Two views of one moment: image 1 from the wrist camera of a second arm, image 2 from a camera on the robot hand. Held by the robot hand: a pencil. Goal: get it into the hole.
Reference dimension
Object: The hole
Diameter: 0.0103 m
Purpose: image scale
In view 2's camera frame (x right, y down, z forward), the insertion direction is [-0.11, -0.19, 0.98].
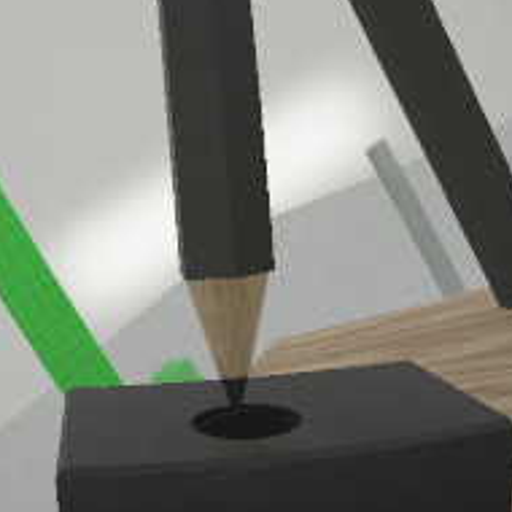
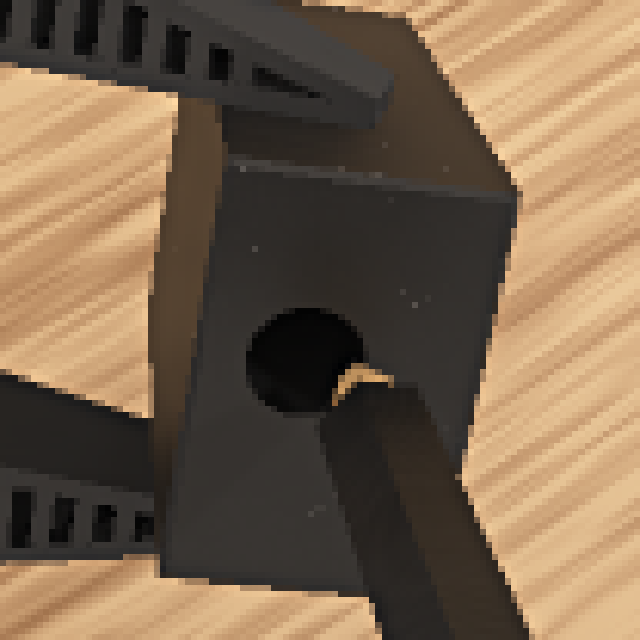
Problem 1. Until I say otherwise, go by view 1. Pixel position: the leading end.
(236, 406)
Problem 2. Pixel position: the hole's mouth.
(246, 420)
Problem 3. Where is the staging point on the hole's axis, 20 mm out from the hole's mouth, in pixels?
(240, 208)
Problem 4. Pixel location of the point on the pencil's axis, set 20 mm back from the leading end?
(220, 205)
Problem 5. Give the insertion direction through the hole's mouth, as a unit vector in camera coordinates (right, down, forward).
[0.04, 1.00, -0.04]
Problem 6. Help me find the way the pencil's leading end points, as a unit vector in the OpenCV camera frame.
[0.08, 1.00, -0.06]
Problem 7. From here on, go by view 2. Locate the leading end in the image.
(352, 366)
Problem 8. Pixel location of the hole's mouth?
(306, 362)
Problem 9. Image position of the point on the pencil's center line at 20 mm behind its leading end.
(390, 467)
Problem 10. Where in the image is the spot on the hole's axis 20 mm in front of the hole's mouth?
(331, 472)
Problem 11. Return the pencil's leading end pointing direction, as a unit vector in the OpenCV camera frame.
[-0.13, -0.15, 0.98]
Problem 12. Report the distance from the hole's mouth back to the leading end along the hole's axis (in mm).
0.2
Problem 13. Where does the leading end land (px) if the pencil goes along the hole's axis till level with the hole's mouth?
(352, 365)
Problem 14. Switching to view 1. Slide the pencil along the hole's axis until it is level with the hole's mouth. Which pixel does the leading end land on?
(236, 408)
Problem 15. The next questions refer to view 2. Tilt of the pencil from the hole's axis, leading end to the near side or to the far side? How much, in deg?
2 deg to the far side
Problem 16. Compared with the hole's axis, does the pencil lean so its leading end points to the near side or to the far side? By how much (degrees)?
2 deg to the far side
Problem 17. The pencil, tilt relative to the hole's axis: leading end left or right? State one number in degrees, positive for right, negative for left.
-2
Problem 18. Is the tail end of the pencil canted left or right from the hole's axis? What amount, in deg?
2 deg right
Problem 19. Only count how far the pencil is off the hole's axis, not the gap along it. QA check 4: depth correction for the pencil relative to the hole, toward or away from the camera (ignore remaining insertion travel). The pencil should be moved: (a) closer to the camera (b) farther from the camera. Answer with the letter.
a
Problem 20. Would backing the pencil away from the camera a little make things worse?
Yes
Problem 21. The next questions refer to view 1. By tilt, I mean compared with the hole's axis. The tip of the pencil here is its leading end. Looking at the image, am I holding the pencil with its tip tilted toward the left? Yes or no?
No
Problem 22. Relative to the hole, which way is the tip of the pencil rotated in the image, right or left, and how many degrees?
Right, 3 degrees
